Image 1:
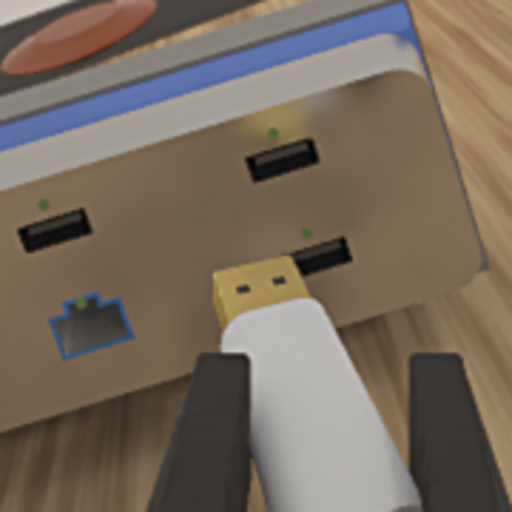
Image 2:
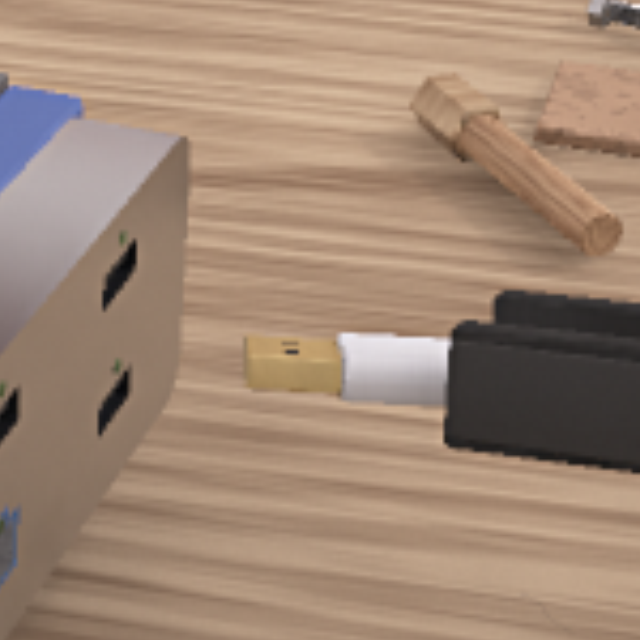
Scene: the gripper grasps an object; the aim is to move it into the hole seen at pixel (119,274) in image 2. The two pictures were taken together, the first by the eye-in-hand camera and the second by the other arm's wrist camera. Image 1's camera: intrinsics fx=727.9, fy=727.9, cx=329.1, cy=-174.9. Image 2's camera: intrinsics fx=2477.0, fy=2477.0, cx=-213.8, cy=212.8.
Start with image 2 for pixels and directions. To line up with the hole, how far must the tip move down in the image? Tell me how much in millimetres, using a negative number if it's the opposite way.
-7.9
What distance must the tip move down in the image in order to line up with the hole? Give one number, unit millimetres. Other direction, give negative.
-7.9
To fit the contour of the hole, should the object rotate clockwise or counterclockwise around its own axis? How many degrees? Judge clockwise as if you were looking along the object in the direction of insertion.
counterclockwise, 17.2°
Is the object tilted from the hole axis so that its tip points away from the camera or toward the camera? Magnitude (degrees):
toward, 16.7°
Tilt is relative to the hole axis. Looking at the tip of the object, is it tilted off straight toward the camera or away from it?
Toward
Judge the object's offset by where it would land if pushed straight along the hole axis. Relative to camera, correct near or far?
Far
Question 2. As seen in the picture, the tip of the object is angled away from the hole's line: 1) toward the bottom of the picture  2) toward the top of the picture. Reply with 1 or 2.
1
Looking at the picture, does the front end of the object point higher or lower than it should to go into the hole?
lower
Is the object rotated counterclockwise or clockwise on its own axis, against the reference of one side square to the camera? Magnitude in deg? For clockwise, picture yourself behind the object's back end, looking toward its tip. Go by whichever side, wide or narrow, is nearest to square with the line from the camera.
counterclockwise, 13.2°
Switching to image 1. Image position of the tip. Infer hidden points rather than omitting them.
(252, 277)
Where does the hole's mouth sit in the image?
(282, 160)
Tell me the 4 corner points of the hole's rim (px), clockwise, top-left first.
(243, 157), (312, 136), (321, 163), (253, 184)
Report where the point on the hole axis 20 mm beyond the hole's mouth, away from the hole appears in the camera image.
(278, 234)
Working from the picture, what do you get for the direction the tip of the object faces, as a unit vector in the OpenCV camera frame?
[-0.34, -0.01, 0.94]
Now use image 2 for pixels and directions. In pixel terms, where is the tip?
(245, 361)
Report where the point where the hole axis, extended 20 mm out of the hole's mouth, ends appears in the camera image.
(265, 304)
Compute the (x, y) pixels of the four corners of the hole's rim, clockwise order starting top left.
(136, 236), (135, 270), (102, 312), (103, 277)
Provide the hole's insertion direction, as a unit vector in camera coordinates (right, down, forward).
[-0.89, -0.19, 0.41]
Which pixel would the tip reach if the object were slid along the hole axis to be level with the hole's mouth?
(102, 330)
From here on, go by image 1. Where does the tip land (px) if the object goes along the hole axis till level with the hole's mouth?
(260, 198)
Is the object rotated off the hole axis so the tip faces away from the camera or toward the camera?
away
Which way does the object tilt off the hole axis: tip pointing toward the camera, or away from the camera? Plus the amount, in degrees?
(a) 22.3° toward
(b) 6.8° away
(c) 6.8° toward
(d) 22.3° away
b
